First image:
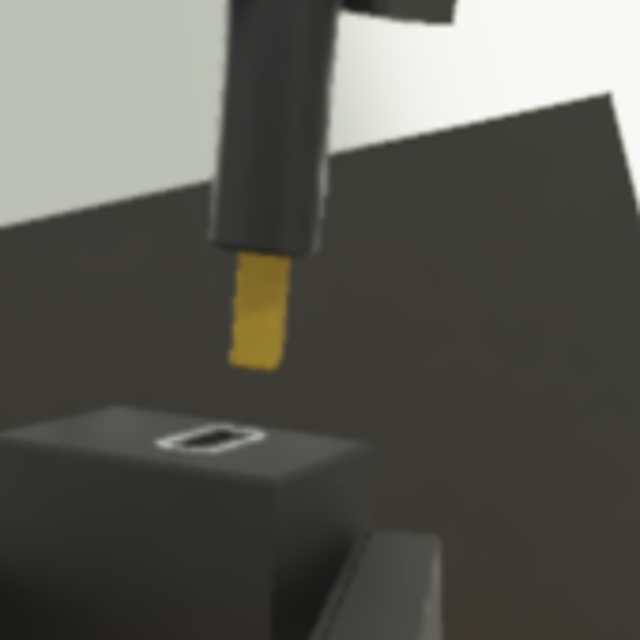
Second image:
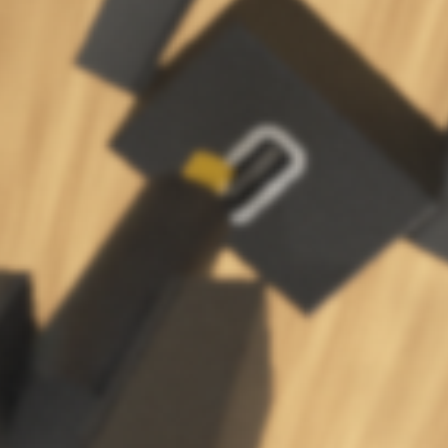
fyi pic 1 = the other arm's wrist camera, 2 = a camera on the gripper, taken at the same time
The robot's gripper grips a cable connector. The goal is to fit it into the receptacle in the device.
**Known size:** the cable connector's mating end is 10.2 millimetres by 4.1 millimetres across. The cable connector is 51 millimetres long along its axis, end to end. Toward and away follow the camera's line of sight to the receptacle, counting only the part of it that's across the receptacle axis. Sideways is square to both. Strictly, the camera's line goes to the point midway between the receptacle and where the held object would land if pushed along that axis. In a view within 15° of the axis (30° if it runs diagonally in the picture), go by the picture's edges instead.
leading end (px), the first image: [257, 360]
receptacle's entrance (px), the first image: [212, 439]
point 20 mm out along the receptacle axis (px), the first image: [217, 237]
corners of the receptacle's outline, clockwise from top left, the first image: [162, 444], [219, 428], [259, 434], [205, 451]
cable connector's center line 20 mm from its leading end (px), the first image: [272, 156]
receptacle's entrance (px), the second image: [251, 175]
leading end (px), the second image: [200, 196]
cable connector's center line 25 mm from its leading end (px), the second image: [138, 297]
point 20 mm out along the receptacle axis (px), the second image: [217, 253]
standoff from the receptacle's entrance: 8.1 mm
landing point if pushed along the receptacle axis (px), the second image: [214, 167]
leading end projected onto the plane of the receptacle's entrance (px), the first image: [254, 440]
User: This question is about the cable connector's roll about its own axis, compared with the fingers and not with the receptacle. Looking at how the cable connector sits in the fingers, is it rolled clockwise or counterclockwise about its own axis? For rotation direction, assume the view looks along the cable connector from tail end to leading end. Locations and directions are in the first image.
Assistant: clockwise
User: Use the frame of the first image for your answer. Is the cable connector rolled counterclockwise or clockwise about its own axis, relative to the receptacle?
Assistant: counterclockwise
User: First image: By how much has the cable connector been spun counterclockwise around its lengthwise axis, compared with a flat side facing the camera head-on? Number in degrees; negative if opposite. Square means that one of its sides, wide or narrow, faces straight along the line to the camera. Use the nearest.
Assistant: -4.7
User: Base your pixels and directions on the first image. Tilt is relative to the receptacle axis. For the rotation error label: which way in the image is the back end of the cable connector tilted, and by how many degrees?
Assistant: Right, 2.4°
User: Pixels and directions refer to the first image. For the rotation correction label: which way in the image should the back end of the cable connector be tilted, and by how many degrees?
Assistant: Left, 2.4°
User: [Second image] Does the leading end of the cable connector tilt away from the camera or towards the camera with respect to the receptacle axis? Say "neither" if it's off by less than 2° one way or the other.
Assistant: neither
